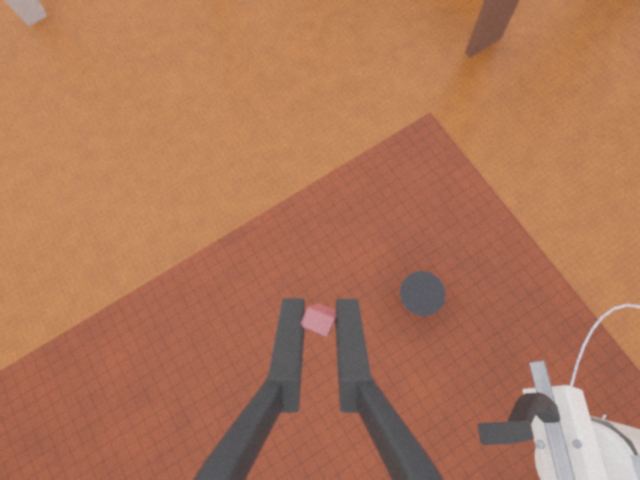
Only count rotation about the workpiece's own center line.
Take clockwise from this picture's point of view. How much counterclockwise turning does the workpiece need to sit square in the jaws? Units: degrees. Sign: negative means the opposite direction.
22
